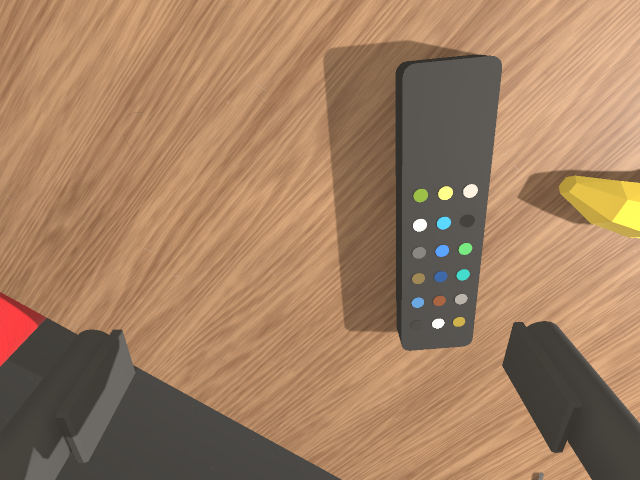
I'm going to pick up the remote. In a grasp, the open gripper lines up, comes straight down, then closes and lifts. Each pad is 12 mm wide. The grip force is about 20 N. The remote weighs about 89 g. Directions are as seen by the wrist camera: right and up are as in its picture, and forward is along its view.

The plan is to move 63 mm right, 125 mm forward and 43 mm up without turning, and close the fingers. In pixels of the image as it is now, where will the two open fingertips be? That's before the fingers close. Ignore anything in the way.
(366, 200) and (513, 198)

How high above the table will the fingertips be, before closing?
5 mm

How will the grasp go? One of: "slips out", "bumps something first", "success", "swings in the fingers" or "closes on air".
success

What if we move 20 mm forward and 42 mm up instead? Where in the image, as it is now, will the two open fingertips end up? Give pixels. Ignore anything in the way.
(167, 164) and (469, 160)
